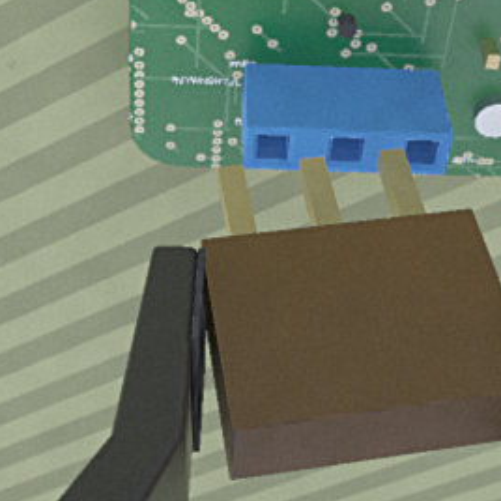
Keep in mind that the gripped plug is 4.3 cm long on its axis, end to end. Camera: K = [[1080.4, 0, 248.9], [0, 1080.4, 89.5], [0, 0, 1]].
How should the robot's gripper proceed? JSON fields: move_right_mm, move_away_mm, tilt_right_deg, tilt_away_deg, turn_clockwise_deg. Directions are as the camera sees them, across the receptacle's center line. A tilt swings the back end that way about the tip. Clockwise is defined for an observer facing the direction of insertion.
{"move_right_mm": 5.8, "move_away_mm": 9.0, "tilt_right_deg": -8, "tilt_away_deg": -8, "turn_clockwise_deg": 2}

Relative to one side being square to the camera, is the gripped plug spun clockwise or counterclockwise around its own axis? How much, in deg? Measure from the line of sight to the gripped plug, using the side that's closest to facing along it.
clockwise, 13.9 degrees
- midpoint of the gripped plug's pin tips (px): x=310, y=165
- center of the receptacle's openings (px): x=347, y=152
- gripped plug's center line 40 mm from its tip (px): x=377, y=414
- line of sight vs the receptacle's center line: 42.9 degrees
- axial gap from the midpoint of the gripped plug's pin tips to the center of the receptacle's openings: 12 mm
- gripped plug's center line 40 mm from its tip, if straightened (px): x=331, y=397
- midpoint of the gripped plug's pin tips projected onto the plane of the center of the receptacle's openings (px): x=306, y=114
